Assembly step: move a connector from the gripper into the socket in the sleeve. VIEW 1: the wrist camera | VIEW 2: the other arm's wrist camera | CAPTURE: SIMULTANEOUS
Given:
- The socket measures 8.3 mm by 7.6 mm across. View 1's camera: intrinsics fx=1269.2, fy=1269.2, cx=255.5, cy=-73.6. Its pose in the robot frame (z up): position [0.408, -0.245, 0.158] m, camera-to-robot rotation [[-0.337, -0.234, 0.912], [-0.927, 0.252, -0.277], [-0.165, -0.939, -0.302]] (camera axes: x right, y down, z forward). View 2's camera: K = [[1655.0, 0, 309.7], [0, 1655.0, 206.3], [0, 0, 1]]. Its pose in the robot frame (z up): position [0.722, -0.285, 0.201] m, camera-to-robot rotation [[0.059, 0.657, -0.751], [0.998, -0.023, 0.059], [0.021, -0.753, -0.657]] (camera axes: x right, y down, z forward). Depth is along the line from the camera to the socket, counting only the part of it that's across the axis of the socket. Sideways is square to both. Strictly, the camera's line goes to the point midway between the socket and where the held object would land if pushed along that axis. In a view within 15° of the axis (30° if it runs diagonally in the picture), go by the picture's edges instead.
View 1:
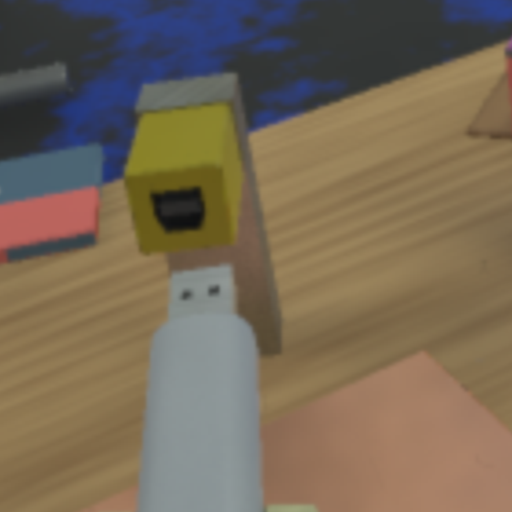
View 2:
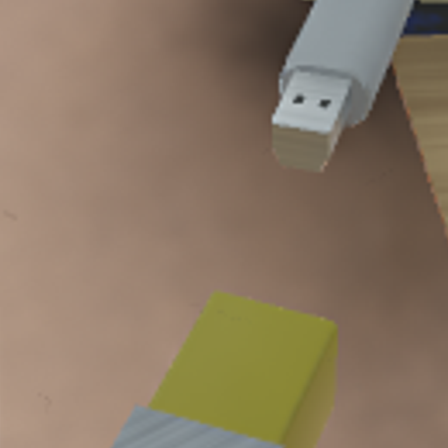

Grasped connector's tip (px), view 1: x=205, y=291
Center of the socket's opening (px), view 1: x=179, y=210
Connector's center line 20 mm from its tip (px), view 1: x=203, y=389
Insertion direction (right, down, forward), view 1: [0.05, -0.31, 0.95]
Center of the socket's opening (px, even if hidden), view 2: x=274, y=348
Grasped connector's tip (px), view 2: x=300, y=148
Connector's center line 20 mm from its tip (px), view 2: x=338, y=63
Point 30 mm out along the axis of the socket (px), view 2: x=353, y=195
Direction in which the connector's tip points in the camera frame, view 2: [-0.26, 0.63, -0.73]
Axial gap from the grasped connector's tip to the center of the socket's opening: 30.7 mm
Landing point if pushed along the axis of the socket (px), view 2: x=213, y=301
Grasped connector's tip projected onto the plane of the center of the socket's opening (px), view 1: x=222, y=176
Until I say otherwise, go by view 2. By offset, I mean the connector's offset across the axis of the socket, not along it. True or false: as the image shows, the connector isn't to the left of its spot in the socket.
False
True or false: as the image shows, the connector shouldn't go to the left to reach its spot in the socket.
True
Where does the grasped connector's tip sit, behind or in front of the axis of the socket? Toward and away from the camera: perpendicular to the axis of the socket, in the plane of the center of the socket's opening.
In front
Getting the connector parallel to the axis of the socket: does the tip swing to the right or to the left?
Left
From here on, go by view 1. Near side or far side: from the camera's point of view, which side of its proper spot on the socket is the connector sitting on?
Near side
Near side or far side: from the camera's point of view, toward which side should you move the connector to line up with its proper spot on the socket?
Far side
